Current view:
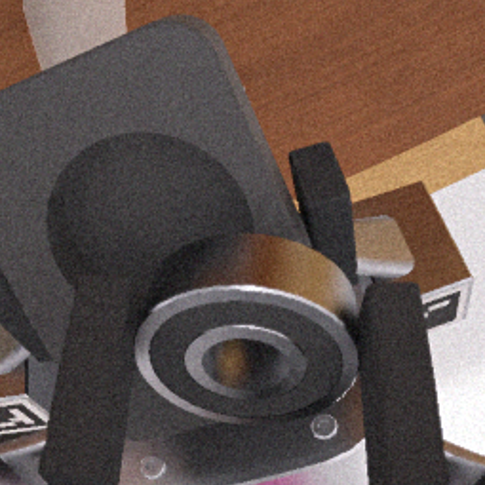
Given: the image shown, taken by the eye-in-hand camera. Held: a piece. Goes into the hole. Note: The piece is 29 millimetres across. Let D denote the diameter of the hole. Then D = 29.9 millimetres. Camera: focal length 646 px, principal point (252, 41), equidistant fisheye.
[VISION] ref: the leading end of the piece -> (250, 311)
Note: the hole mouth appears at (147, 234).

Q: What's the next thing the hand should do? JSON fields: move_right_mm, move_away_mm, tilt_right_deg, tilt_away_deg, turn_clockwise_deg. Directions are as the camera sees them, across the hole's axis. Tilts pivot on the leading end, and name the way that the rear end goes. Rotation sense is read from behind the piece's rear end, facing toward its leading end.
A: {"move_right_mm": -16.0, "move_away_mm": -6.5, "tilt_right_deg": 0, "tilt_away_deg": -18, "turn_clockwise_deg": 0}
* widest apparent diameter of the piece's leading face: 210 px
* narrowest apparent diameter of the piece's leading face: 140 px
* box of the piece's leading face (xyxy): [147, 233, 356, 374]
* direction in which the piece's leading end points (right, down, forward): [0.07, -0.39, 0.92]
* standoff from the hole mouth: 4.6 mm
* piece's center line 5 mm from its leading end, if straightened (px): (250, 330)
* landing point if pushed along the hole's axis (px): (250, 296)
